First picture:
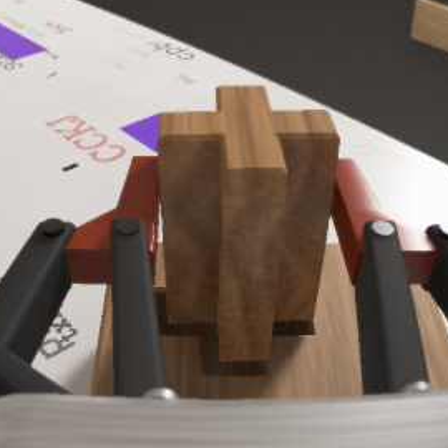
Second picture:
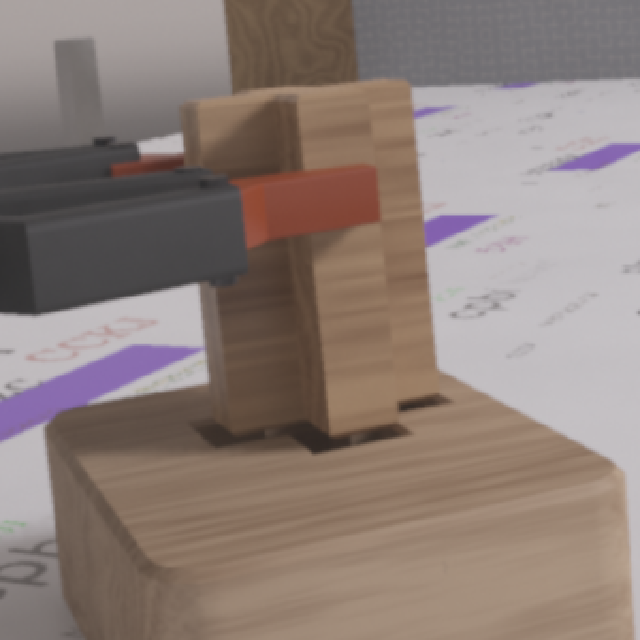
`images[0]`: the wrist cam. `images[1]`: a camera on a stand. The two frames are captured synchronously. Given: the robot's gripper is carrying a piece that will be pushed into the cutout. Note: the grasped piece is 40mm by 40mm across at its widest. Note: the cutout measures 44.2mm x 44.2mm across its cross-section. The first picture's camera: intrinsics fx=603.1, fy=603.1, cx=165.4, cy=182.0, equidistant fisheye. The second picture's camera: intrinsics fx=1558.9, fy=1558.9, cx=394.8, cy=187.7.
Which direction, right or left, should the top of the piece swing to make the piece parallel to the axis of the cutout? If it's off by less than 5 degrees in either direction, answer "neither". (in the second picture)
neither
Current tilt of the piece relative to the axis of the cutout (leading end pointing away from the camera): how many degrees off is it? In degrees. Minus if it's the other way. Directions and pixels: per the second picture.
-2
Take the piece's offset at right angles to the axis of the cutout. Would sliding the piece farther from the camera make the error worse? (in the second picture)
No
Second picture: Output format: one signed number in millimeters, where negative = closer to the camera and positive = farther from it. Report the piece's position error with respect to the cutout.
-2
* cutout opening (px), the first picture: (230, 311)
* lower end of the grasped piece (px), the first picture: (239, 308)
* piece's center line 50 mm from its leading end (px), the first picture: (246, 156)
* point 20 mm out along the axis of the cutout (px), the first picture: (235, 258)
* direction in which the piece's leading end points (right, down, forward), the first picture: [0.04, 0.83, 0.56]
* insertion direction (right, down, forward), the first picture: [0.01, 0.83, 0.56]
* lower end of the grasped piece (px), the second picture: (327, 410)
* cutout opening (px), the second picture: (320, 412)
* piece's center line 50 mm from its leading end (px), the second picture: (300, 140)
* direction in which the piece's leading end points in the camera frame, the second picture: [0.09, 0.99, 0.11]
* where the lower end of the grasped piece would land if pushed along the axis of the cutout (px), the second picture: (327, 415)
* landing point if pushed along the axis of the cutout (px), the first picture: (239, 310)
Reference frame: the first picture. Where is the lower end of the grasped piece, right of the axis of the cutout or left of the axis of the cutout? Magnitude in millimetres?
right, 2 mm
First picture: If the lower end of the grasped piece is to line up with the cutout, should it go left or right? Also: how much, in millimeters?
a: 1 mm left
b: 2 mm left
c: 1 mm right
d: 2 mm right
b
